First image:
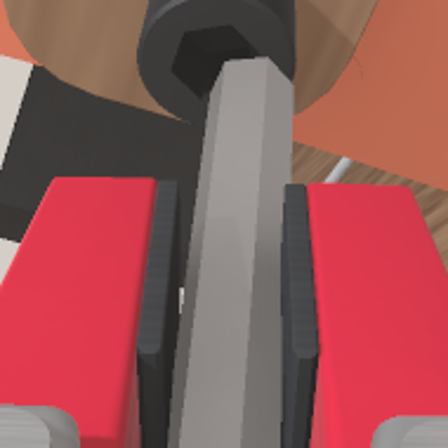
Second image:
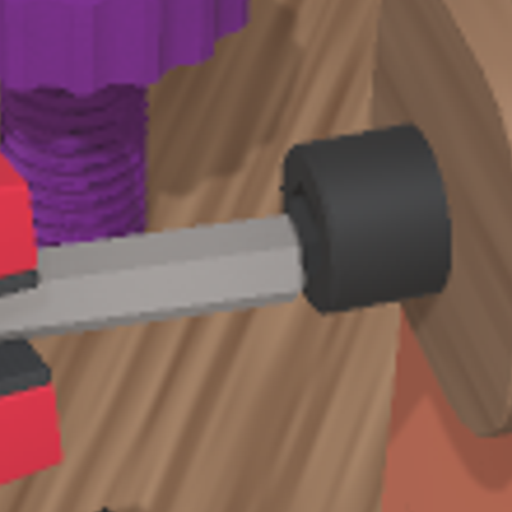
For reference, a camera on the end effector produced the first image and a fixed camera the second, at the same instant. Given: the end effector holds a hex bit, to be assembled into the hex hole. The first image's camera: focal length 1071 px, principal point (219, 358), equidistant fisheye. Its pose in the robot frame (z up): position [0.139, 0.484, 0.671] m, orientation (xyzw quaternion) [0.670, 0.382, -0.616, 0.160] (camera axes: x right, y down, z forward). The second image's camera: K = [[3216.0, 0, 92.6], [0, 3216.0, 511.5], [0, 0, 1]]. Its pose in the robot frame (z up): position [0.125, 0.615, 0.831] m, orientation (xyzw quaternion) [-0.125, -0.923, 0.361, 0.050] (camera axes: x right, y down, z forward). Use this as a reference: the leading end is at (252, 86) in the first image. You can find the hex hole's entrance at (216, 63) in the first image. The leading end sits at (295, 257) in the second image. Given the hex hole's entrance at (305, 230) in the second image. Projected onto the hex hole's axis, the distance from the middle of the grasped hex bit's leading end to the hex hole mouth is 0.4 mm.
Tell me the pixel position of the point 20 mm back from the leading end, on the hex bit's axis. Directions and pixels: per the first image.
(238, 244)
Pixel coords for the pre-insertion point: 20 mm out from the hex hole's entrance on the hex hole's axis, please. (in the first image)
(200, 203)
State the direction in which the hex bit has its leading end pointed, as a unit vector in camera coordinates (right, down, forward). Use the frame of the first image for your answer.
[0.07, -0.76, 0.65]
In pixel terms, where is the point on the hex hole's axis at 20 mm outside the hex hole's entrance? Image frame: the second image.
(59, 277)
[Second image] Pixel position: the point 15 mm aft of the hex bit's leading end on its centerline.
(110, 283)
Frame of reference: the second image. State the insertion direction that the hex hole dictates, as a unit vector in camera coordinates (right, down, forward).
[0.96, -0.20, 0.18]
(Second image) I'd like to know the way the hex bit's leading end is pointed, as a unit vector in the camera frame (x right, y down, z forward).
[0.98, -0.15, 0.13]
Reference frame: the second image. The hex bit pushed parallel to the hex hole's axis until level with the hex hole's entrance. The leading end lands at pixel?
(299, 256)
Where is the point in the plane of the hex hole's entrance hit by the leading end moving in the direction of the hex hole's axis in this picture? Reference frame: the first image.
(252, 84)
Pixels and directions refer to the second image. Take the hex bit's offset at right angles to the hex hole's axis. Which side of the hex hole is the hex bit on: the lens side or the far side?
the far side
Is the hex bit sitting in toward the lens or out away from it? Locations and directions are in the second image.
out
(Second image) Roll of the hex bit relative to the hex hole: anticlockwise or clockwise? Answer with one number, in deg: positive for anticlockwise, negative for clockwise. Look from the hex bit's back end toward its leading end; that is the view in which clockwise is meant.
-2
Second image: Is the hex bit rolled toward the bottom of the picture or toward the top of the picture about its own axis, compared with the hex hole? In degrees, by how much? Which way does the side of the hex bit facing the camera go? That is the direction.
2° down
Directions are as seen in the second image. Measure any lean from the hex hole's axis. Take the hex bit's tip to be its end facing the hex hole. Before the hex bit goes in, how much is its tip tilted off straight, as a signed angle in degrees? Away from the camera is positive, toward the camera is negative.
-3°
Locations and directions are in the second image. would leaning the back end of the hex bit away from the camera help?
no
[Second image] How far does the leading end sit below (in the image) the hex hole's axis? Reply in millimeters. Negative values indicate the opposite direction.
2
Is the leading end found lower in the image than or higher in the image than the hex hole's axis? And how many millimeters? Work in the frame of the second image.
2 mm lower
